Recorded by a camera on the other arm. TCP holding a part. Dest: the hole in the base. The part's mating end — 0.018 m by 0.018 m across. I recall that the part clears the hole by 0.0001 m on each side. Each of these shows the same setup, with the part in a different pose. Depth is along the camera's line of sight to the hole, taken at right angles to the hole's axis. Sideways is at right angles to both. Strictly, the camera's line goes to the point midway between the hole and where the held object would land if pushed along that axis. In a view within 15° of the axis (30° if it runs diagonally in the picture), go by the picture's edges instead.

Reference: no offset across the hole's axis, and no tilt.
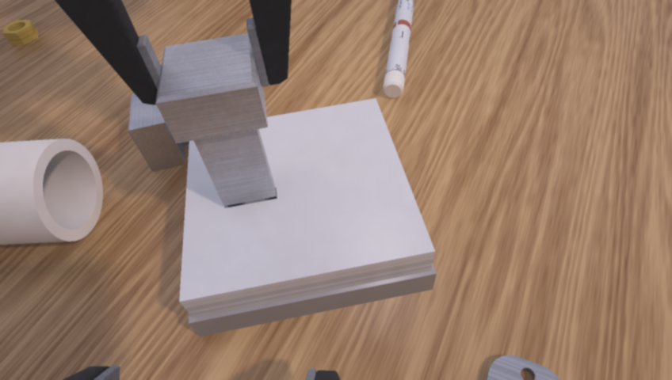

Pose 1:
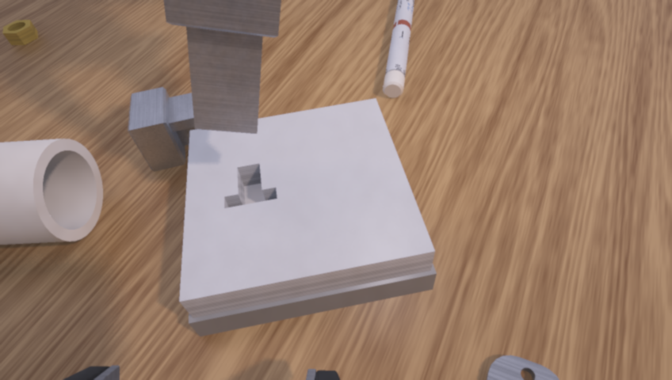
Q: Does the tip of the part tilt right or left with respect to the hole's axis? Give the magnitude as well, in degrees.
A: 14.5° left
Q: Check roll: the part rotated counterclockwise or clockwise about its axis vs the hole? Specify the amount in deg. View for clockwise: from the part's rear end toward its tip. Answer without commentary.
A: 5.6° clockwise
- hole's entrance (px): (249, 183)
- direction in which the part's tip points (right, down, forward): [-0.18, 0.66, 0.73]
